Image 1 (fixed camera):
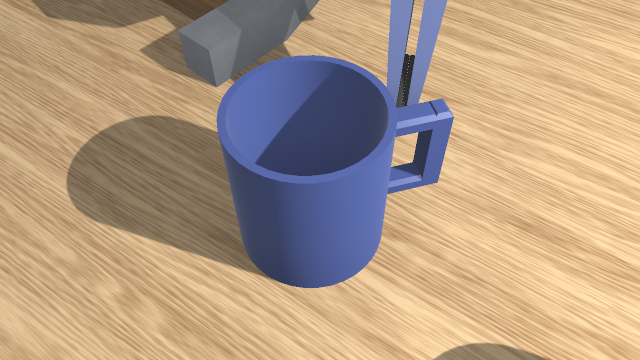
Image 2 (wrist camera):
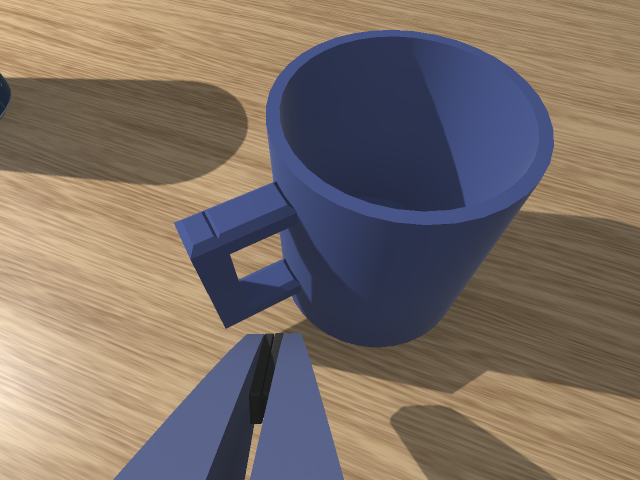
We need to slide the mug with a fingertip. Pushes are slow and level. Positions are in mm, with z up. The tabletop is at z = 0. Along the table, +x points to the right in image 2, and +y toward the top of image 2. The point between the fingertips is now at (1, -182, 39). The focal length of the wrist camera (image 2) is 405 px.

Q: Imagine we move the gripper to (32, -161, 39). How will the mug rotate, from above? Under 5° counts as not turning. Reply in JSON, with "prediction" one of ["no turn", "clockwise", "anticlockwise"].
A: {"prediction": "anticlockwise"}
